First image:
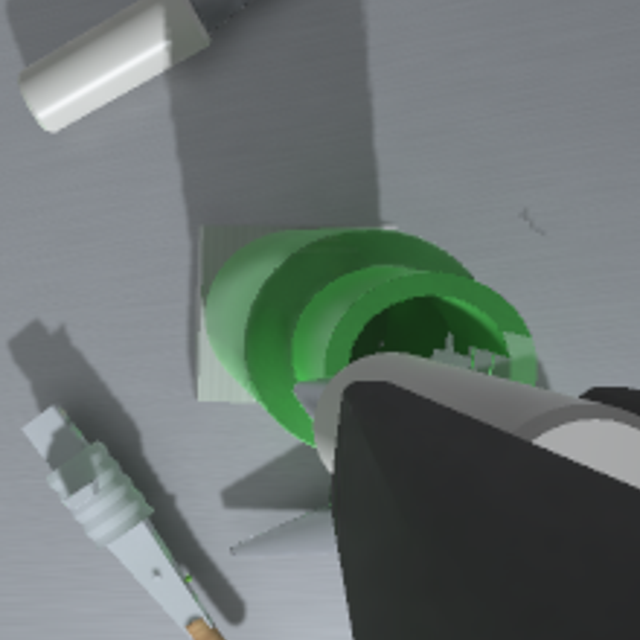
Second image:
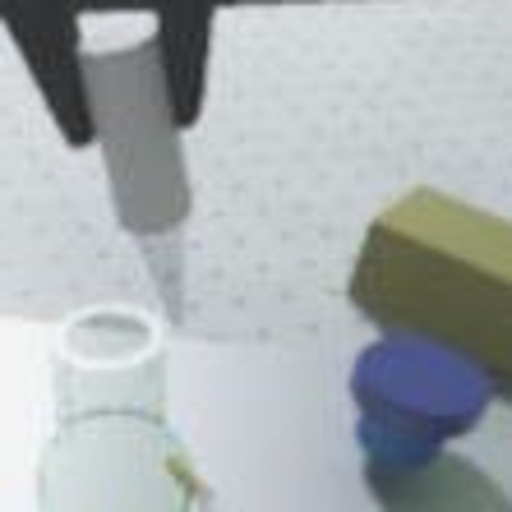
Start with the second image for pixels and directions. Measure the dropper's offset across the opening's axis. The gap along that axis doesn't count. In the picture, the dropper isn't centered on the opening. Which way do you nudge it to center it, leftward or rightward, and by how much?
Leftward, 14 mm
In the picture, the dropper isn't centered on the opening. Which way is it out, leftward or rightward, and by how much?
Rightward, 14 mm
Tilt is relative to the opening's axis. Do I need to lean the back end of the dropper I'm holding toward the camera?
Yes.
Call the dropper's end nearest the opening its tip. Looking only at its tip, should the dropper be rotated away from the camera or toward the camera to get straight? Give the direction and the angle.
Away from the camera, 2°
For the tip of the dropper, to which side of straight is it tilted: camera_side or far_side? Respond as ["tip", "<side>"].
["tip", "camera_side"]
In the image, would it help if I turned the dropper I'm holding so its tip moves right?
No
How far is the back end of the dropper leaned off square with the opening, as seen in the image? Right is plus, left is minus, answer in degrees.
-10°
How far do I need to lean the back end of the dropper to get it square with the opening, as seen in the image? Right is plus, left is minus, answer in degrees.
10°
